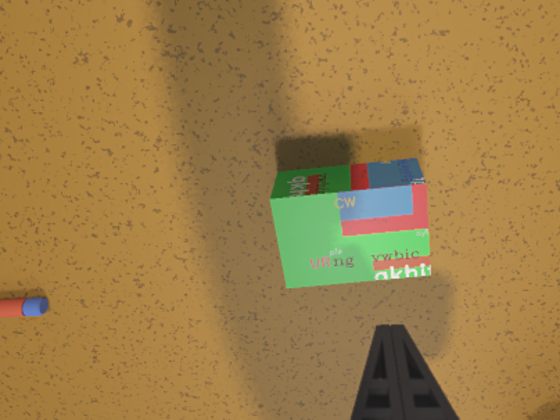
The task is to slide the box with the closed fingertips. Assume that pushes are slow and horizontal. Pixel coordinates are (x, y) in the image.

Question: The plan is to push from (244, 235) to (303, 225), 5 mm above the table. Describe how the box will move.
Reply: It slides along with almost no turn.
